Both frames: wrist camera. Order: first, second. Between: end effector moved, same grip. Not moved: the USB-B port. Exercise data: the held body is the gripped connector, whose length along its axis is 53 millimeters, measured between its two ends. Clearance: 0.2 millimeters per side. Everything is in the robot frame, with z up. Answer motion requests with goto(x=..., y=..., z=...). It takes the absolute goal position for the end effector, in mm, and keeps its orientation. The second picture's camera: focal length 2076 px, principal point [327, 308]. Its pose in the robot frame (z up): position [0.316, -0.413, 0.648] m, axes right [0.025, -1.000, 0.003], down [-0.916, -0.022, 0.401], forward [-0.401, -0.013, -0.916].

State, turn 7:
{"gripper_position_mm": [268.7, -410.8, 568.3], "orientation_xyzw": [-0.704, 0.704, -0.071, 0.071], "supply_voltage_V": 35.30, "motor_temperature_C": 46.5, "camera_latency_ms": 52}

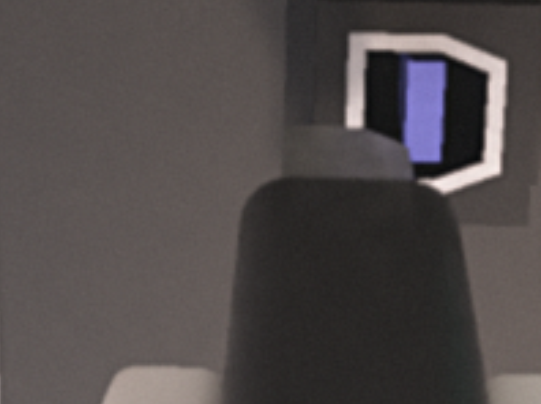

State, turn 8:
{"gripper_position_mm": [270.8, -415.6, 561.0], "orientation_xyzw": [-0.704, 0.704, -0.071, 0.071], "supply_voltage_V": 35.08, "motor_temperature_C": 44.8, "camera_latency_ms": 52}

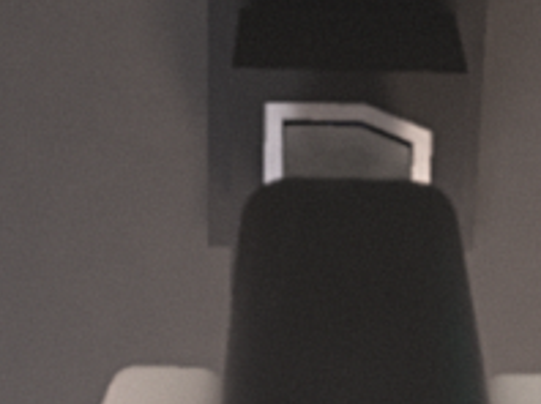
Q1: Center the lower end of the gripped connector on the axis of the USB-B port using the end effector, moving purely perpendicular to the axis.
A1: goto(x=270.9, y=-415.7, z=561.0)
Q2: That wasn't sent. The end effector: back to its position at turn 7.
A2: goto(x=268.7, y=-410.8, z=568.3)
